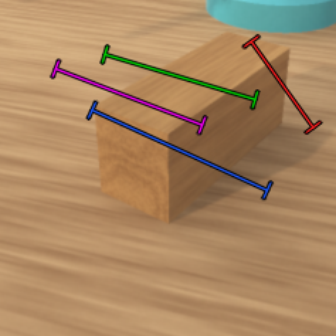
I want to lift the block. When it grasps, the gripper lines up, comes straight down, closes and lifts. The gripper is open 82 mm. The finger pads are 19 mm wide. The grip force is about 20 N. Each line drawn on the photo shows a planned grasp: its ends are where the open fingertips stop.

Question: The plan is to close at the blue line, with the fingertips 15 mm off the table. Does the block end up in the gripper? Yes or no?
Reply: Yes
